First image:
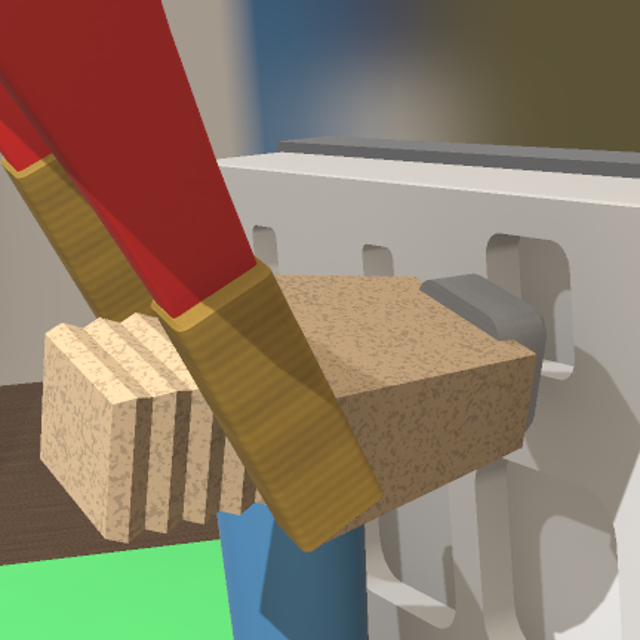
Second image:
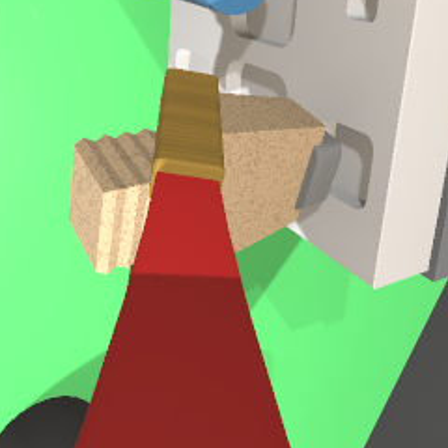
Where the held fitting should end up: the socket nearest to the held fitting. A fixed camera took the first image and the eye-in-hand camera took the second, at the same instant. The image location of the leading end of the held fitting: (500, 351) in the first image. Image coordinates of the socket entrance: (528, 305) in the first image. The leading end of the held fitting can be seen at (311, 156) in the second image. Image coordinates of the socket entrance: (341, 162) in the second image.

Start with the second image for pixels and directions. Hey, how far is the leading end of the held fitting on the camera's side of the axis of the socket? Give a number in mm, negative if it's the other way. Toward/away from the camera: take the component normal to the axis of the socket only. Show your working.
The second image: tip at (311, 156), socket at (341, 162)
The first image: tip at (500, 351), socket at (528, 305)
Let g be the gap along the axis, d the offset away from the second image's camera, and s the offset downward in the second image
s ≈ -3.5 mm
In the second image it looks 8.4 mm out along the axis: 0.74 g + 0.67 d + 0.01 s = 8.4
In the first image it looks 6.6 mm across the axis (down is positive): 0.98 d - 0.21 s = 6.6
Solving: g = 6.0 mm, d = 6.0 mm
=> -6.0
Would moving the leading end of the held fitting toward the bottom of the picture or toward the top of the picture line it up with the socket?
Down
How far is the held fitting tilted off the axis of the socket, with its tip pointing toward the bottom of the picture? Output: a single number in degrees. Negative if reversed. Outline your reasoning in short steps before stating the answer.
Tip at (311, 156)
50 mm back along its center line: (165, 189)
If it were straight, that would be at (162, 180)
The difference has a component of 9.0 px toward the bottom of the picture
At about 3.92 px/mm, that's 9.0 / 3.92 = 2.3 mm
Its tail end leans asin(2.3 / 50) = 3° that way, so its tip points toward the top of the picture
=> -3
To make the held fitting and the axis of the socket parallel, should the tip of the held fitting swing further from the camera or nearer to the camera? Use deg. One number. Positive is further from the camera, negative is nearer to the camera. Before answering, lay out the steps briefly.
If it were straight, the held fitting would be seen about 51° from end-on
It's seen about 49° from end-on
Its tail end leans 51 - 49 = 2° nearer to the camera, so its tip points further from the camera
=> -2
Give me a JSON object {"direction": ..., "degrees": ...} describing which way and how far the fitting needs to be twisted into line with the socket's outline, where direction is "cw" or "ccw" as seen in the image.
{"direction": "ccw", "degrees": 15}
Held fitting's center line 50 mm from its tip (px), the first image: (223, 404)
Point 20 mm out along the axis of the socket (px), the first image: (428, 326)
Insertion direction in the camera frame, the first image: [0.78, -0.12, 0.62]
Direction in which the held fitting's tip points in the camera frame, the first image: [0.76, -0.08, 0.64]
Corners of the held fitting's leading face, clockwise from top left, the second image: (298, 109), (345, 146), (325, 204), (282, 164)
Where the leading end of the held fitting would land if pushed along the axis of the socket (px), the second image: (326, 153)
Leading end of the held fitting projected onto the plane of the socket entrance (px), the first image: (529, 345)
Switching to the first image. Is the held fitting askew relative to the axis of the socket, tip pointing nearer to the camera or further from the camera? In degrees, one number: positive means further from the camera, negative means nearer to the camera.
2
